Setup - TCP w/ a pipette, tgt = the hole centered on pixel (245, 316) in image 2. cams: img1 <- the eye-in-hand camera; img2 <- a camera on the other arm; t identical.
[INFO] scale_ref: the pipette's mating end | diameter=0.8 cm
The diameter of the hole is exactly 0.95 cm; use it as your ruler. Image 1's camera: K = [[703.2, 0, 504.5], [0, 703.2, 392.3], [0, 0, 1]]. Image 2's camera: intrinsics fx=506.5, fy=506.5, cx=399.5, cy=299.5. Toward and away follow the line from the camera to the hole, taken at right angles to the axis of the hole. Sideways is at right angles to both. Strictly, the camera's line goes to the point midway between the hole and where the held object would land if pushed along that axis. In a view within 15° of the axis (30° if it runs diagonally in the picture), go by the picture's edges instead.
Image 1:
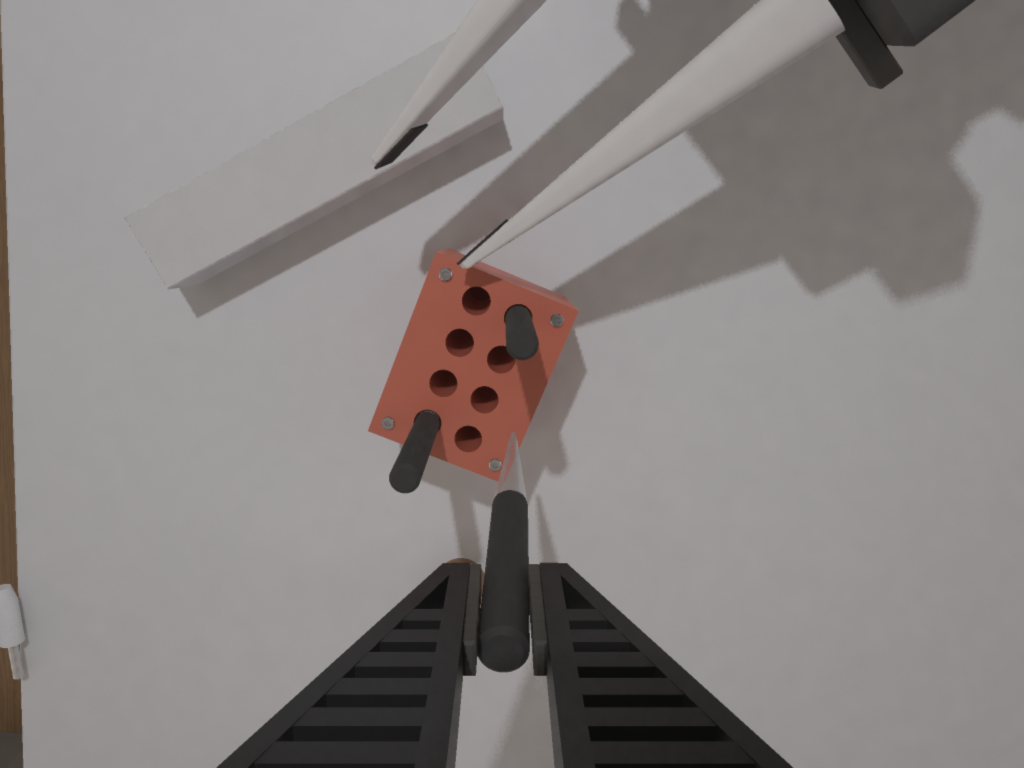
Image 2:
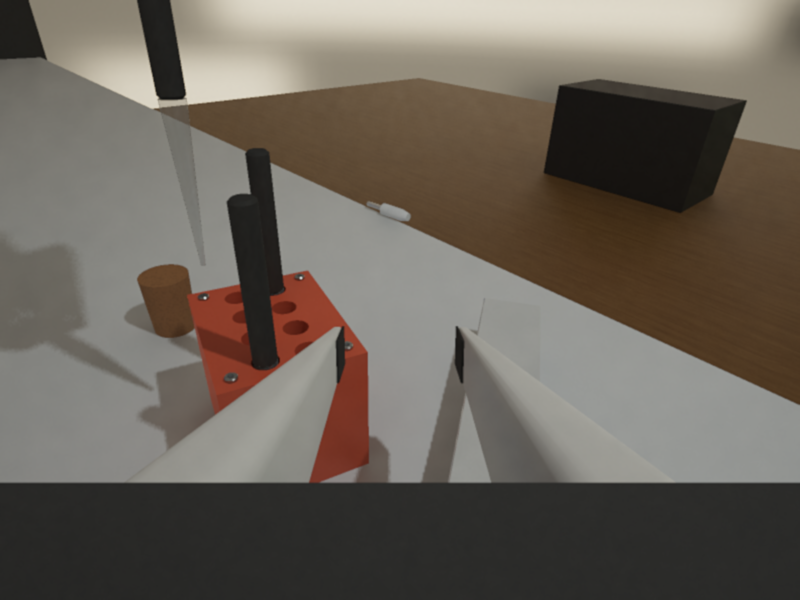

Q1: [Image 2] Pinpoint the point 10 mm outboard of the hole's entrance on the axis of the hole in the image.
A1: x=241, y=293
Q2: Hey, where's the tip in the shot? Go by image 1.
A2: x=513, y=434
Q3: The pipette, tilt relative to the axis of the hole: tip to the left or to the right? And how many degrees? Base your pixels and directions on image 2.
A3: left, 1 degree
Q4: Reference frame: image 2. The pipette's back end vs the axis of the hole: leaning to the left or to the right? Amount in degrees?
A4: right, 1 degree
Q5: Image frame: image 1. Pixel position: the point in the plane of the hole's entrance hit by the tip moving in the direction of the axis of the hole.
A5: x=512, y=415
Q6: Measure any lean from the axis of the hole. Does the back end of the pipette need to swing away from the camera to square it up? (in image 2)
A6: No
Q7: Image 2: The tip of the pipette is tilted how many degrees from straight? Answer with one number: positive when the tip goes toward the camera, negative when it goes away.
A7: +2°
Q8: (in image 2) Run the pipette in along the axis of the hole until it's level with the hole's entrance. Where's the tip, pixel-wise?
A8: x=214, y=321
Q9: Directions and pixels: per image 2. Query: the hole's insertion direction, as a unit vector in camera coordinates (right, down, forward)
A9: [-0.03, 0.85, 0.53]
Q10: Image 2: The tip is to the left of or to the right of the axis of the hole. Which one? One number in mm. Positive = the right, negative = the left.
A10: -10.9
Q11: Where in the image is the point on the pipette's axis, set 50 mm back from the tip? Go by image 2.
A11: x=174, y=112
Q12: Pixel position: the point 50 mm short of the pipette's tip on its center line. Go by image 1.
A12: x=510, y=498
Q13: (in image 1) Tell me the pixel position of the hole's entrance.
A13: x=484, y=399
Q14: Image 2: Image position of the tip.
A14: x=203, y=265
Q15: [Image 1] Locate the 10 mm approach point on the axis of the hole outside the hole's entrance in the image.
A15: x=483, y=406
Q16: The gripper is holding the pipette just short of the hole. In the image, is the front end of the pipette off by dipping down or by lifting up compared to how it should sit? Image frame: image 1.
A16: up
